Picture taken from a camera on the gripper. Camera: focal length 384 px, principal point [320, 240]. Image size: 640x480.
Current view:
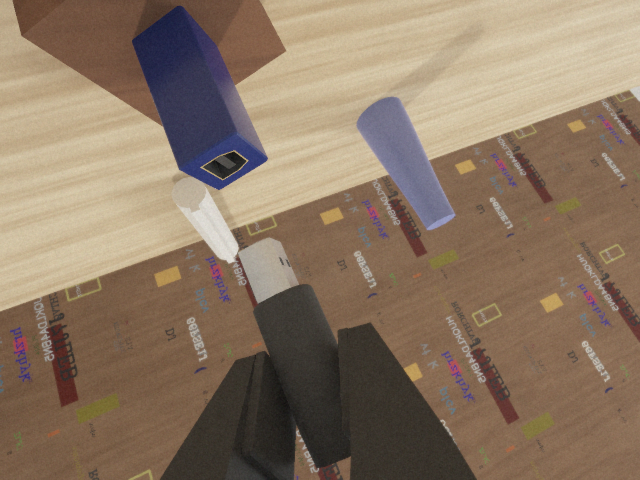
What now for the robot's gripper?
It's lined up and straight, so push it straight in.
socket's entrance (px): [226, 164]
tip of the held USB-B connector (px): [260, 246]
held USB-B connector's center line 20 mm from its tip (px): [296, 333]
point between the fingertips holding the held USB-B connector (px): [316, 361]
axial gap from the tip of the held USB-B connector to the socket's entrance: 21.9 mm
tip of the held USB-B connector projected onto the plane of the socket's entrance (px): [226, 164]
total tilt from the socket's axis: 0 degrees
